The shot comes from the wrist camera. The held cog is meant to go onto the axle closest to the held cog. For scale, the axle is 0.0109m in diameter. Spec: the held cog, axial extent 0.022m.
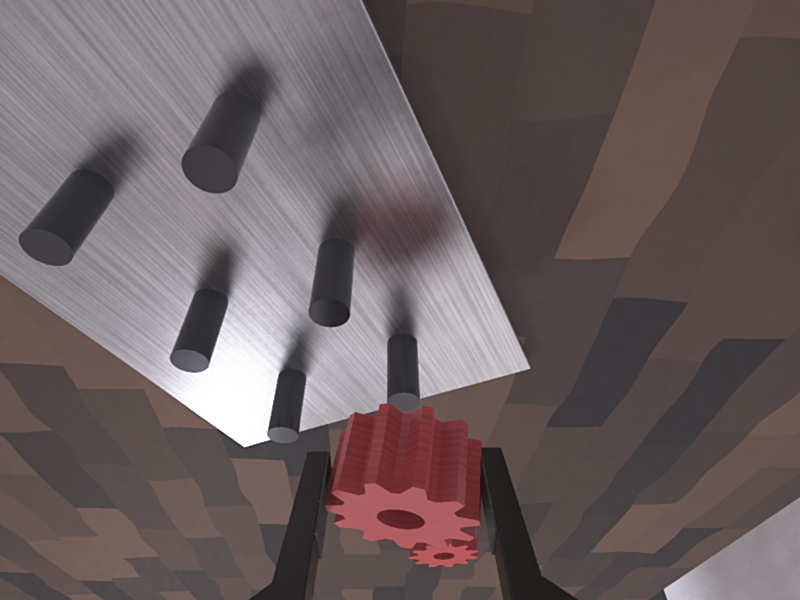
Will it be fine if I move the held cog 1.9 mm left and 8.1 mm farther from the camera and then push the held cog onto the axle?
Not yet. Swing the held cog's back end 8° right, pivoting on its leading end. Then make that move, and push it straight on.
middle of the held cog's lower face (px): (410, 442)
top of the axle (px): (403, 402)
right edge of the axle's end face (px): (420, 401)
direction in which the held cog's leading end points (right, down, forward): [0.13, -0.71, 0.69]
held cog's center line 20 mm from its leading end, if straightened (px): (413, 513)
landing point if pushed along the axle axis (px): (409, 387)
